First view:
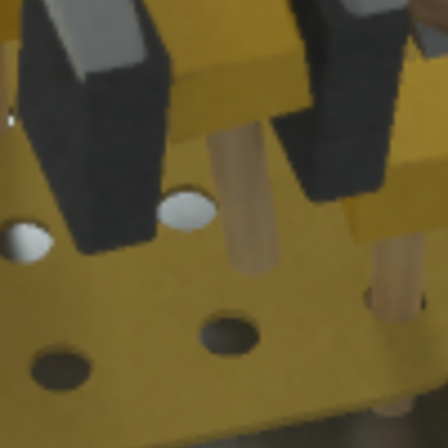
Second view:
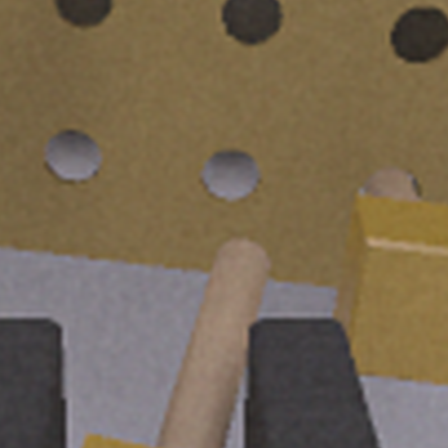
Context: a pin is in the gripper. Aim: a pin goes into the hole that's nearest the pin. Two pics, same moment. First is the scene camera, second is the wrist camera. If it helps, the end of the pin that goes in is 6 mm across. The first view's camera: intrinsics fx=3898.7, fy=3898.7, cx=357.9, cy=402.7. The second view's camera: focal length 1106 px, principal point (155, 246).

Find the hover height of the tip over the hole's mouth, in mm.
16.4 mm

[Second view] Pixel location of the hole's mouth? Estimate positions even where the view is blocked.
(230, 176)

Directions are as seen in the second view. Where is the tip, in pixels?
(243, 258)

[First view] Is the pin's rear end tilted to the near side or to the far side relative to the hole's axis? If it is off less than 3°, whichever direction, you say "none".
Near side

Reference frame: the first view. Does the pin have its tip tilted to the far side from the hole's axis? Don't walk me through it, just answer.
Yes

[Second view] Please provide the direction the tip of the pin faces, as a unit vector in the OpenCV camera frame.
[0.22, -0.54, 0.81]

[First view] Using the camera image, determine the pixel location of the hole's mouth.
(229, 333)

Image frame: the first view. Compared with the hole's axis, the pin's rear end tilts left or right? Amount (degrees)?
Left, 5°

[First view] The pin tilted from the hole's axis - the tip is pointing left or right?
Right

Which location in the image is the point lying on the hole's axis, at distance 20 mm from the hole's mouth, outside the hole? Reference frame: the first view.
(229, 216)

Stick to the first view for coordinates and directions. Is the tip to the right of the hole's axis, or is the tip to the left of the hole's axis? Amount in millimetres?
Right, 2.8 mm

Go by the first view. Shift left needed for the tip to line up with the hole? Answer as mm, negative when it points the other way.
2.8

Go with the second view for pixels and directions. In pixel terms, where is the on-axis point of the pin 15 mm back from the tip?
(220, 341)

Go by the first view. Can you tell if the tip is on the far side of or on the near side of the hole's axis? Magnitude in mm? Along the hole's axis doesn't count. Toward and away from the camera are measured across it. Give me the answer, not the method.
Near side, 2.4 mm

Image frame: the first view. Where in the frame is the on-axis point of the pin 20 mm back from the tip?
(238, 160)

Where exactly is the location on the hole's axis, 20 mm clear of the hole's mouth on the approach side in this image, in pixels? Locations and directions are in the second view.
(228, 245)

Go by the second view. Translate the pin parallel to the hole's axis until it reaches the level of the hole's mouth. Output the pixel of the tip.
(244, 201)

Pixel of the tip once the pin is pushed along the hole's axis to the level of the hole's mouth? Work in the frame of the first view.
(253, 349)

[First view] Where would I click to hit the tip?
(254, 254)

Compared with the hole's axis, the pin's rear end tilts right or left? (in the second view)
Left

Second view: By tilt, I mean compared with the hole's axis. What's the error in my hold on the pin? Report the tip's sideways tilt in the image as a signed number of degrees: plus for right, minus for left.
9°
